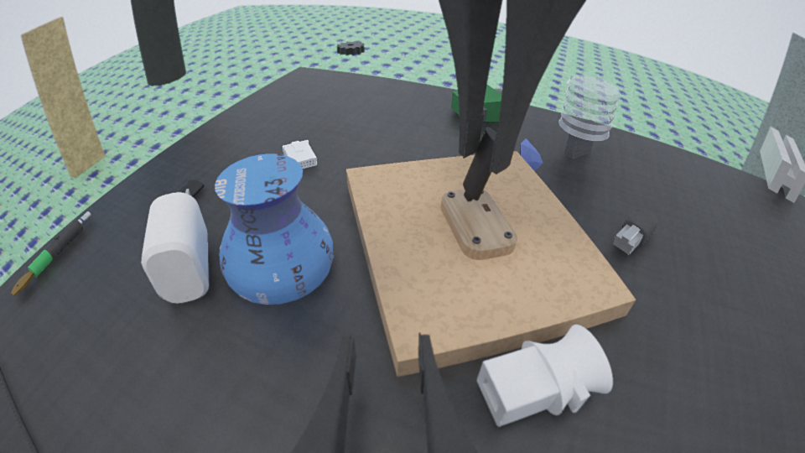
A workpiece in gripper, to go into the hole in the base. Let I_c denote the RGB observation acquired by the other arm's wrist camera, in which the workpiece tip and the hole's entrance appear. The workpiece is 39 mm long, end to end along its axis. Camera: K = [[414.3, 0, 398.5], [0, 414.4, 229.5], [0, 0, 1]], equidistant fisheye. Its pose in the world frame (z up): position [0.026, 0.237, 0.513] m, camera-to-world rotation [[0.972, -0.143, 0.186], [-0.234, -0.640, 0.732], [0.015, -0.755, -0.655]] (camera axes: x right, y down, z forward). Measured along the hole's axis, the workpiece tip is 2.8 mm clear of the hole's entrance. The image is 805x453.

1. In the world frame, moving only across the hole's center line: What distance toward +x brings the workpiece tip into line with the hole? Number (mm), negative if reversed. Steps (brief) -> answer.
Move to the right ≈ 10.2 mm, along [0.89, -0.46, 0.00]
Move away from the viewer ≈ -1.2 mm, along [0.46, 0.89, 0.00]
x: 10.2 × 0.89 + -1.2 × 0.46 = 8.5 mm
Answer: +8.5
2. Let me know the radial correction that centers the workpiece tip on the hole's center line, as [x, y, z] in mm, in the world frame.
[8.5, -5.8, 0.0]
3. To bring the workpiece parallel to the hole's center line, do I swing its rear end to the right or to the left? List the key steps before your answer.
Lower end at (467, 198)
30 mm back along its center line: (488, 151)
If it were straight, that would be at (474, 146)
The difference has a component of 14.5 px to the right
At about 2.16 px/mm, that's 14.5 / 2.16 = 6.7 mm
Its rear end leans asin(6.7 / 30) = 13° that way, so its lower end points to the left
Answer: left
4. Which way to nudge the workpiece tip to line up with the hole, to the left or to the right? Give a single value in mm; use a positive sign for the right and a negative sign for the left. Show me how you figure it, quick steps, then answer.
Lower end at (467, 198), hole at (486, 207)
Gap along the axis ≈ 2.8 mm
Pushed straight in, it lands at (466, 202)
Its miss has a component of 20.1 px to the left
Scale that way ≈ 1.97 px/mm
Offset = 20.1 / 1.97 = 10.2 mm
Answer: +10.2
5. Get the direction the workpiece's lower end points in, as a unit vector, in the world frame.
[-0.18, 0.13, -0.97]
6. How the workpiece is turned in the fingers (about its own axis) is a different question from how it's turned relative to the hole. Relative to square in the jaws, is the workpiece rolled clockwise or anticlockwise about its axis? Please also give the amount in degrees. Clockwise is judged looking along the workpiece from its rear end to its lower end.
Hard to tell from this view: somewhere between 41° clockwise and 5° clockwise. A closer look or another angle would help.
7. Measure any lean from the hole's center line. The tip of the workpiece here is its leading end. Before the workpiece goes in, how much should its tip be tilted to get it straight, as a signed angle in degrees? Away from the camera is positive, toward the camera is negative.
-2°
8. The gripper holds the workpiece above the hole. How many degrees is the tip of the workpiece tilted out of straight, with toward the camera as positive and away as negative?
-2°
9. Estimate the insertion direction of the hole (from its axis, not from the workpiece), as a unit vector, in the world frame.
[0.00, 0.00, -1.00]
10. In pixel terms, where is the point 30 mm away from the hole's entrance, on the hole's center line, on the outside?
(495, 156)
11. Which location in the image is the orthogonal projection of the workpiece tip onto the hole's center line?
(487, 203)
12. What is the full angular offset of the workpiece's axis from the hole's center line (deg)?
13
